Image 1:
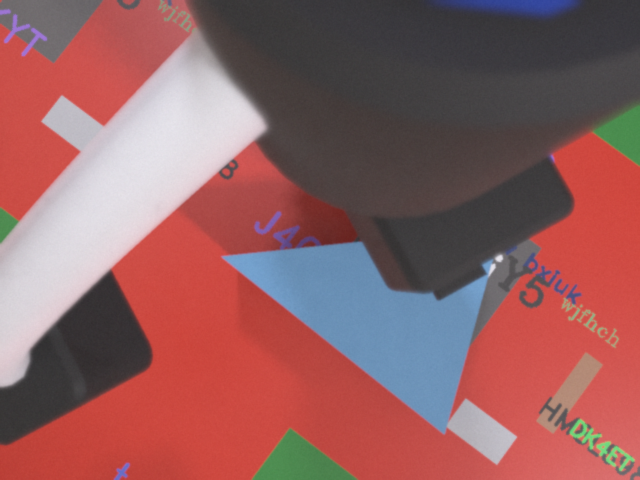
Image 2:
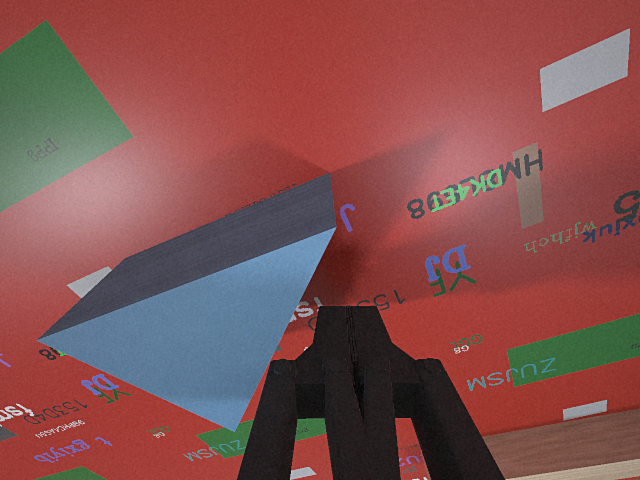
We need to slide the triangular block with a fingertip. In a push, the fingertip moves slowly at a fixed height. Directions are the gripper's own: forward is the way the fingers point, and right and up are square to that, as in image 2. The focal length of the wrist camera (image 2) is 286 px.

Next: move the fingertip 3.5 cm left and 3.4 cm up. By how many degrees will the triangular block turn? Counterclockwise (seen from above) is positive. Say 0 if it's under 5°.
27
